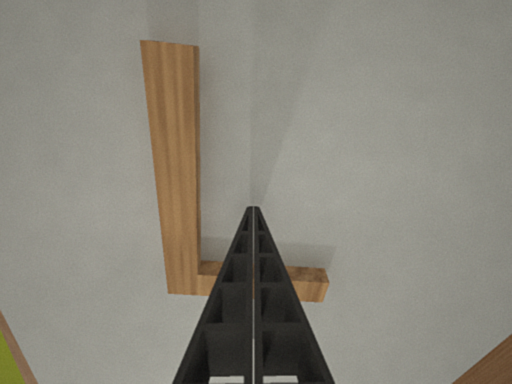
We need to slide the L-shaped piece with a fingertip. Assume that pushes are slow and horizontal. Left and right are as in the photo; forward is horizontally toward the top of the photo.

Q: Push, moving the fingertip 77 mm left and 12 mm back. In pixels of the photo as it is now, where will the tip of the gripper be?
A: [109, 235]

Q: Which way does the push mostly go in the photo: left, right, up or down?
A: left

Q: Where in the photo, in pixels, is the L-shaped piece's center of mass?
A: [215, 233]

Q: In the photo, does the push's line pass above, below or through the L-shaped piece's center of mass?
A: Above it

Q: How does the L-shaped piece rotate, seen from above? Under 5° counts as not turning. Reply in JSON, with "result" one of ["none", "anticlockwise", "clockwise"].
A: {"result": "anticlockwise"}
